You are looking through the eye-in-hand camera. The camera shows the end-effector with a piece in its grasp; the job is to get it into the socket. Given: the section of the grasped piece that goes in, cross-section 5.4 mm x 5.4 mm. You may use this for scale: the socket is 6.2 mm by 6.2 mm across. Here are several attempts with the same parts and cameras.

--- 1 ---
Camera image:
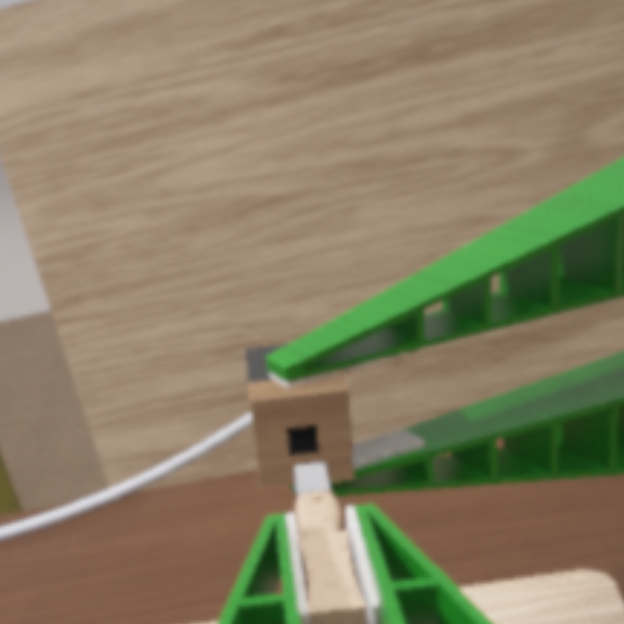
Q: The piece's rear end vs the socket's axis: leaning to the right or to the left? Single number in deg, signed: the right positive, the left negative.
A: -0.1
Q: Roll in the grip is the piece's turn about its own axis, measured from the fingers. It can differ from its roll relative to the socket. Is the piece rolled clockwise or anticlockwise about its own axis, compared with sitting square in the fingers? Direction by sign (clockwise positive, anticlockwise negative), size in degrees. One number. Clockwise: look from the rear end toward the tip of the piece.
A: 0.0
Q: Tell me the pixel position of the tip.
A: (310, 477)

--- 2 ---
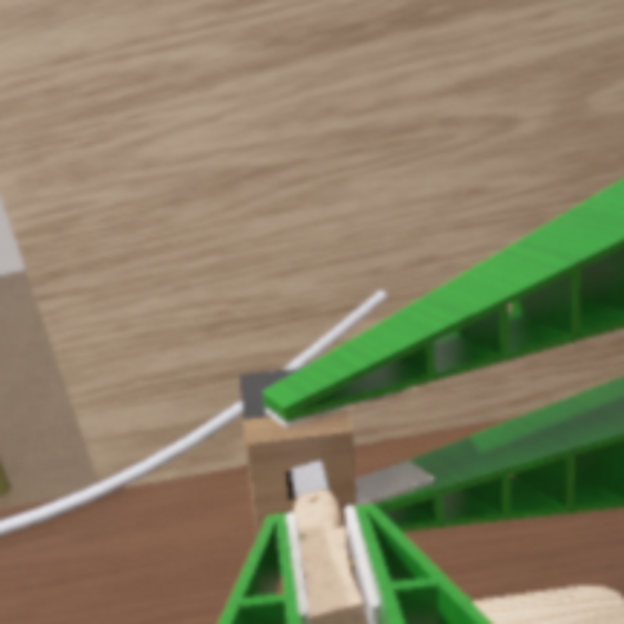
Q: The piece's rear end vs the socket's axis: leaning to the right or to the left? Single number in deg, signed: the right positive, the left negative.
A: -0.4
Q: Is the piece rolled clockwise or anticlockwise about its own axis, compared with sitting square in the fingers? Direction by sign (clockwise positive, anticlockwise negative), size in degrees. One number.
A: -10.8
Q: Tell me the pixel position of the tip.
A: (310, 477)

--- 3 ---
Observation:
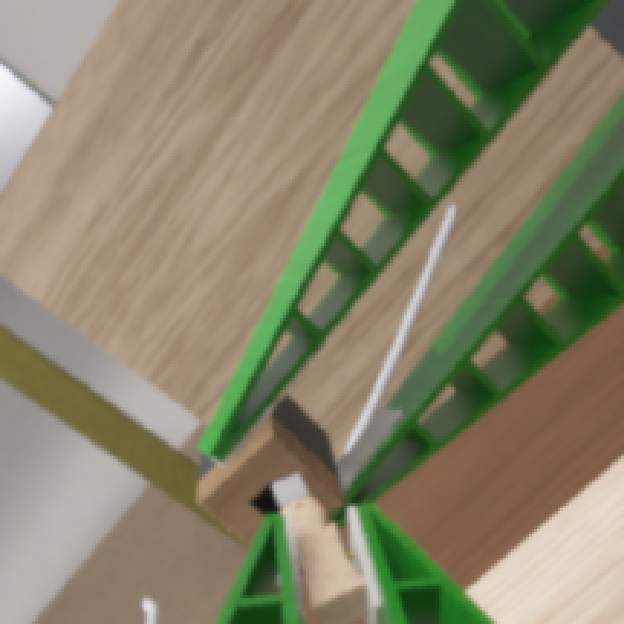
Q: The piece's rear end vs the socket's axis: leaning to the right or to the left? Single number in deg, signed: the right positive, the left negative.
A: 6.2
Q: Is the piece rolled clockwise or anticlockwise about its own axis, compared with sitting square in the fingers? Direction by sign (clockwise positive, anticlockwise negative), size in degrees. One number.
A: -18.1
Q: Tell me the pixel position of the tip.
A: (290, 490)

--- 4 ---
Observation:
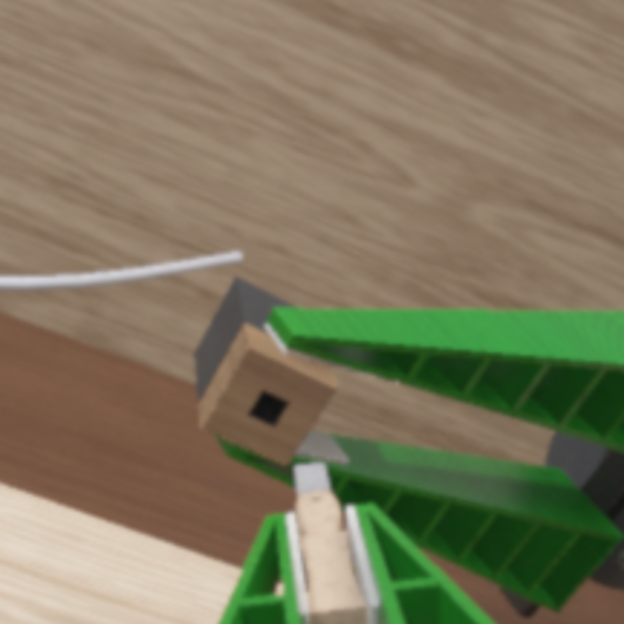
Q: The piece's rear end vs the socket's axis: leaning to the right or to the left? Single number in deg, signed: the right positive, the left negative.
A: -1.4
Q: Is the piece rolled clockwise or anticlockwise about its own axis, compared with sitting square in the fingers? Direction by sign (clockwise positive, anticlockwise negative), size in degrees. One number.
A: 0.0
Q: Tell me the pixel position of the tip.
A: (310, 477)

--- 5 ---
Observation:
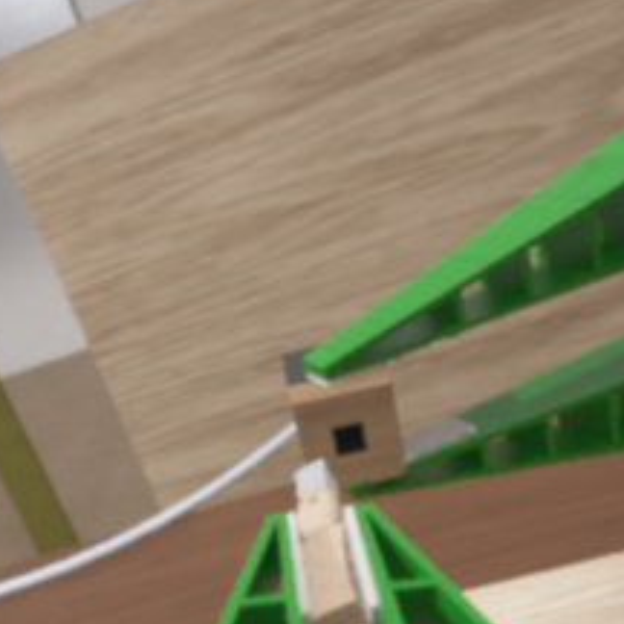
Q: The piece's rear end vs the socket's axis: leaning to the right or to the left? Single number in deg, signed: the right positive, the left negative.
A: -1.4
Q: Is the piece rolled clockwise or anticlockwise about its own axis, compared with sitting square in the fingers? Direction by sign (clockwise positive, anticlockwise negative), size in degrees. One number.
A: -22.8
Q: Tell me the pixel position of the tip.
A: (315, 476)

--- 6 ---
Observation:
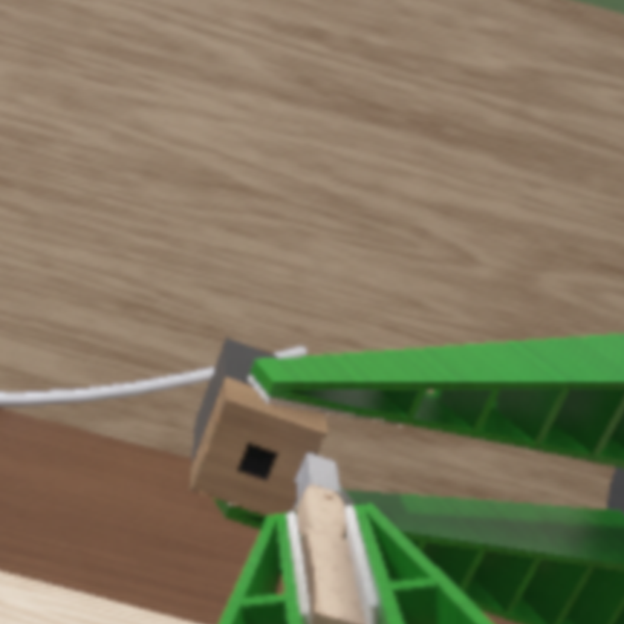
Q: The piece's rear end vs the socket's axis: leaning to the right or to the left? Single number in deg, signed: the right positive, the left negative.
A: -1.3
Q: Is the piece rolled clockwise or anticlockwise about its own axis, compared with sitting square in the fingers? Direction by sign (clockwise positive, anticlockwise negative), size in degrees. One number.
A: 26.1
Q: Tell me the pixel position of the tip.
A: (315, 469)

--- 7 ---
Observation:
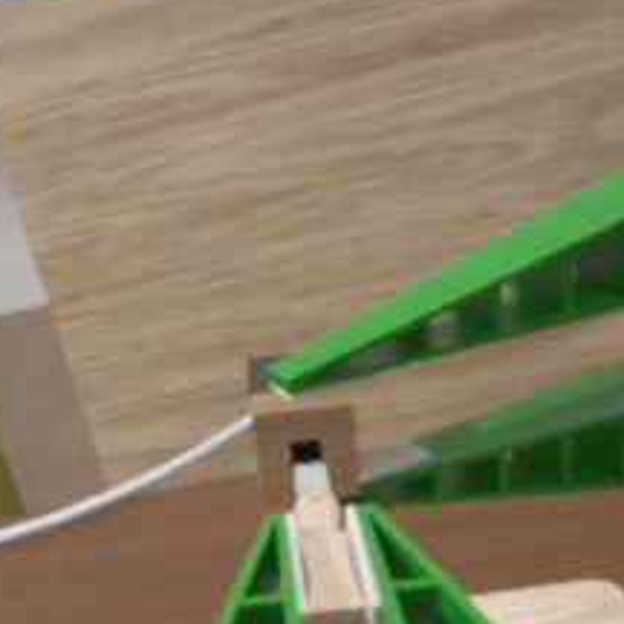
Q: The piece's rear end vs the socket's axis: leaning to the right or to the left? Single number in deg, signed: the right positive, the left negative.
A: 0.0
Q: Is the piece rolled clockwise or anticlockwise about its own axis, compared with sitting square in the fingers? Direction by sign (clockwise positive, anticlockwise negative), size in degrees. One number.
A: 0.0
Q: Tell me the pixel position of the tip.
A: (310, 477)

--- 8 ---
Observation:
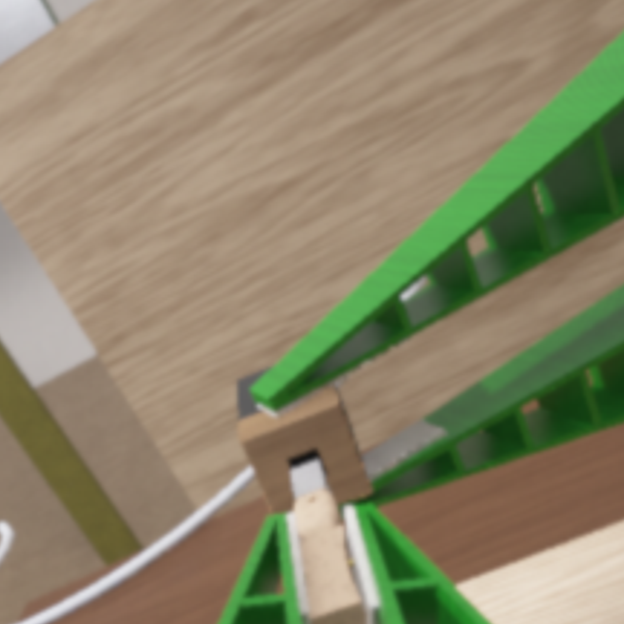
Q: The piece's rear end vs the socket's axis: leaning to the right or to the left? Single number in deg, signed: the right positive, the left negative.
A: 0.1
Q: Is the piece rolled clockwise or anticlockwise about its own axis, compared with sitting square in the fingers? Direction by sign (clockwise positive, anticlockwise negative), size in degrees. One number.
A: -15.7
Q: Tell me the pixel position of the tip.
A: (309, 477)
